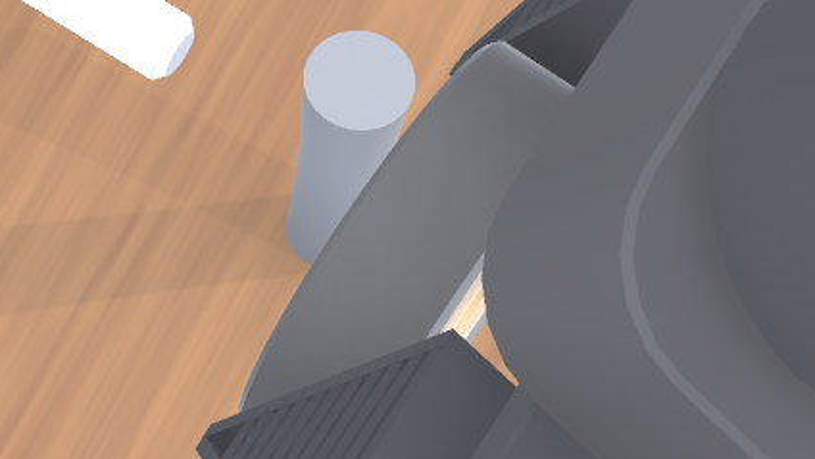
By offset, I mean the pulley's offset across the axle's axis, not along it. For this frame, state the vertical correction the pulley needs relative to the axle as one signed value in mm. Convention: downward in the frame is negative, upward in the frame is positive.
+6.7 mm
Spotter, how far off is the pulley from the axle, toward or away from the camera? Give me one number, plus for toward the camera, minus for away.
-6.9 mm
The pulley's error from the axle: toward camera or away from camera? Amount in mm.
Away from camera, 6.9 mm.
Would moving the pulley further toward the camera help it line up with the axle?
Yes
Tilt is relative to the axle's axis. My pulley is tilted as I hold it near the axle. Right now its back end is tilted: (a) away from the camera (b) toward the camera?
a
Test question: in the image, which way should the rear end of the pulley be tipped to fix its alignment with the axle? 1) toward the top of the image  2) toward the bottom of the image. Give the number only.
1
